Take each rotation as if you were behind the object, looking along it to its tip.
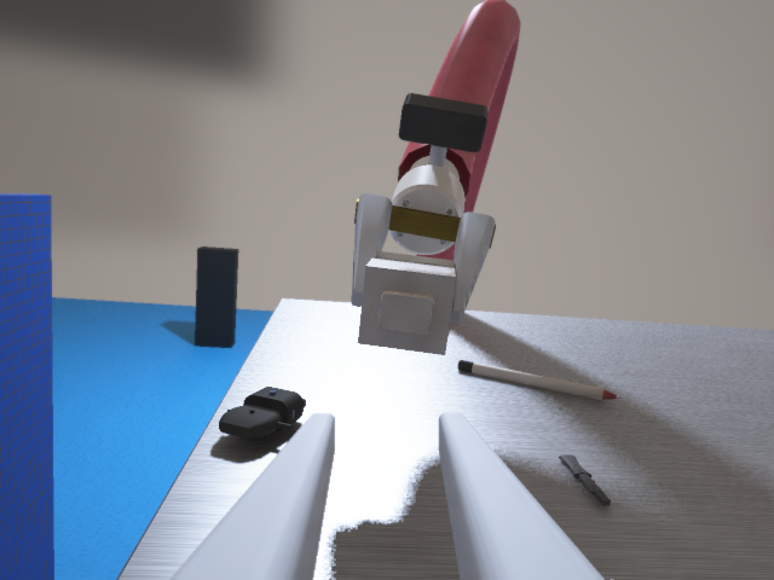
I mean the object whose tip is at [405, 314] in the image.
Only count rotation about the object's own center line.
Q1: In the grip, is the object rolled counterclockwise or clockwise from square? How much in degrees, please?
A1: clockwise, 3°
